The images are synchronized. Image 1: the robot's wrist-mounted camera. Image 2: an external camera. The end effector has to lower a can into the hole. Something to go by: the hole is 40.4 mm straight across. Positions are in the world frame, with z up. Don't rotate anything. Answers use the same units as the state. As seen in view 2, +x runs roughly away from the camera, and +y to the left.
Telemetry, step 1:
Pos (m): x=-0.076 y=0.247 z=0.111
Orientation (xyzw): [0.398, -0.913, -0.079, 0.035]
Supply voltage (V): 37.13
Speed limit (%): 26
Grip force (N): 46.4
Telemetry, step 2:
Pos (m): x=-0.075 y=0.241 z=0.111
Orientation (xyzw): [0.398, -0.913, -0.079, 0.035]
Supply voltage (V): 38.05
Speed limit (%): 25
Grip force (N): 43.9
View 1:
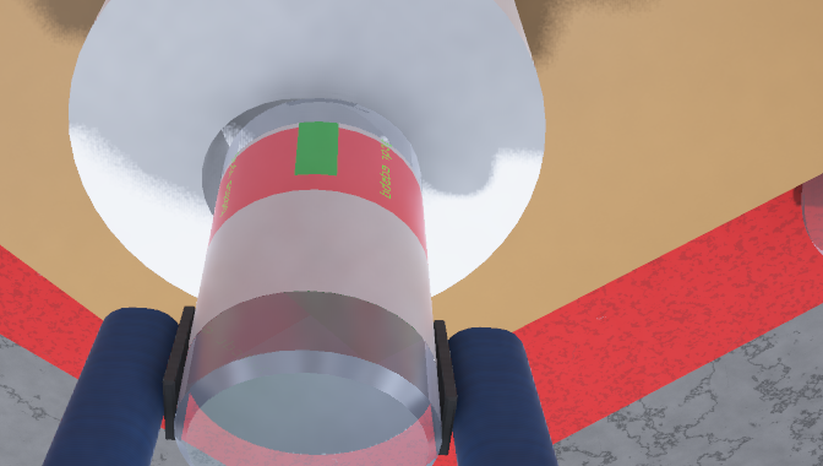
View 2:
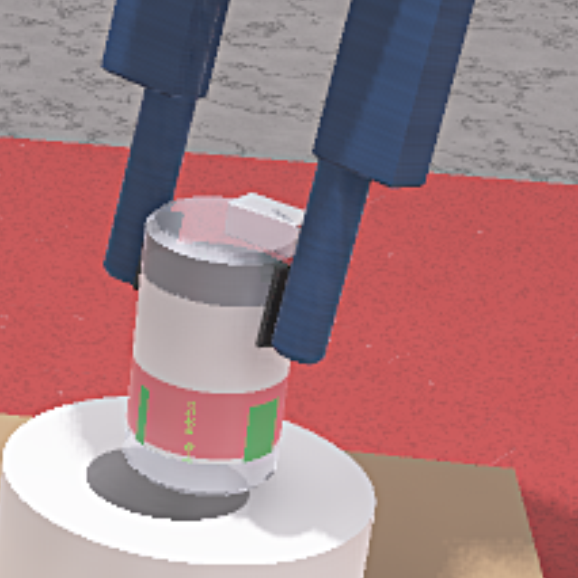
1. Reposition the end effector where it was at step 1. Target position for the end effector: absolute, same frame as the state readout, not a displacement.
x=-0.076 y=0.247 z=0.111
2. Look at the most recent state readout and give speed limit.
25%
